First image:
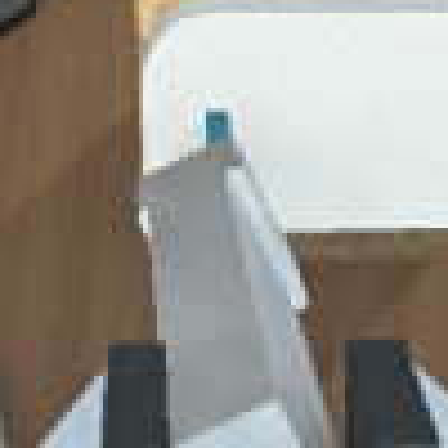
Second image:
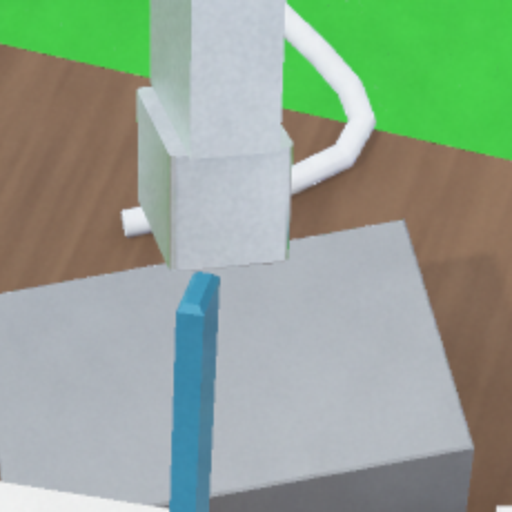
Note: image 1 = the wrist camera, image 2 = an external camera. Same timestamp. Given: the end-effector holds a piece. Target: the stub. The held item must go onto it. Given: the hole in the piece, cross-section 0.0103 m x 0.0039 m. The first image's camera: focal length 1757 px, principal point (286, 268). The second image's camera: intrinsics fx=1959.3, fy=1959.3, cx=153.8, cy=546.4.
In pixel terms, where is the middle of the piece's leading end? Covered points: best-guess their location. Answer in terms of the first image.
(217, 223)
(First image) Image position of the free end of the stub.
(226, 216)
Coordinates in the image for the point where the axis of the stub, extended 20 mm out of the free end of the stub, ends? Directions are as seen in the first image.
(231, 257)
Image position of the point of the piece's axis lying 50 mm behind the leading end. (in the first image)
(244, 366)
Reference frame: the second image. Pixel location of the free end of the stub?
(198, 288)
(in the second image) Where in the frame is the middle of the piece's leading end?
(211, 229)
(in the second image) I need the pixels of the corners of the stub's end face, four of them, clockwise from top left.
(198, 271), (212, 273), (198, 305), (184, 303)
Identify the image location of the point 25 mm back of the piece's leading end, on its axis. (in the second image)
(214, 37)
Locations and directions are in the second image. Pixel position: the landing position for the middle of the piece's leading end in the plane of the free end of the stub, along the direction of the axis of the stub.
(208, 296)
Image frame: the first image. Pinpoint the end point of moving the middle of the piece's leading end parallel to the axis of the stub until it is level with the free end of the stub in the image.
(215, 205)
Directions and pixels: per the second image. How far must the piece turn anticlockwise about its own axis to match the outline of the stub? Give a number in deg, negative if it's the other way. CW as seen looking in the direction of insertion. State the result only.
-25
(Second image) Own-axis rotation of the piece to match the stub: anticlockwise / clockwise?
Clockwise
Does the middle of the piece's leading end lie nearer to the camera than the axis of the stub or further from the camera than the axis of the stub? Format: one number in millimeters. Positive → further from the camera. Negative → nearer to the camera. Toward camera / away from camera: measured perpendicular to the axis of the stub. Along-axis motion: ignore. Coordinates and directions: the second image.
-2
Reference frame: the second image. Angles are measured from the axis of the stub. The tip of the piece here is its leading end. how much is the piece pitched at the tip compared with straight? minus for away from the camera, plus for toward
+3°
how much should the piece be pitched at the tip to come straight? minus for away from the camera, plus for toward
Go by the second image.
-3°
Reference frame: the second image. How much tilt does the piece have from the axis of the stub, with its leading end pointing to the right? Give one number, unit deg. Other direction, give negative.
1
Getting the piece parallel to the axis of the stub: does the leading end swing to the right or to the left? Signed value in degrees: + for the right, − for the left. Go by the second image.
-1
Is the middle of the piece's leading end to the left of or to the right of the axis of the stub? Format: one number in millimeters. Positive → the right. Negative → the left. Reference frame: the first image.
-1
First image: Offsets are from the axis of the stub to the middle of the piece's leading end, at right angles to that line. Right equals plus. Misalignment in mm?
-1 mm
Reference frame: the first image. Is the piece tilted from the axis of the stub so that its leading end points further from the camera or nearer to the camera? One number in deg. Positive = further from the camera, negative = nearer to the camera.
-3
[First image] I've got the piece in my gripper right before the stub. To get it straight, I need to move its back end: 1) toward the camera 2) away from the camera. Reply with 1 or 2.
1
